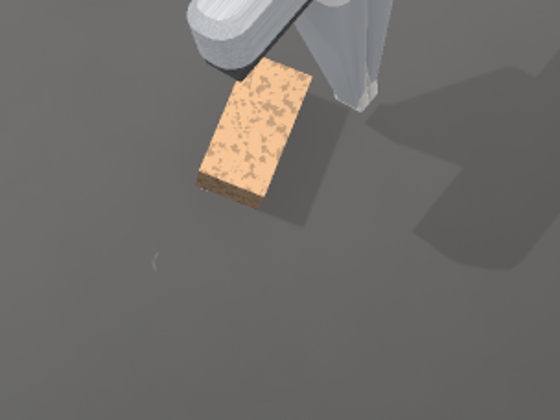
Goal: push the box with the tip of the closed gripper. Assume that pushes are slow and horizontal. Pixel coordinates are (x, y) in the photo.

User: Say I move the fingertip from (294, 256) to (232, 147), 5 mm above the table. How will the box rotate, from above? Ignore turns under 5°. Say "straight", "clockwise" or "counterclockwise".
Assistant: clockwise
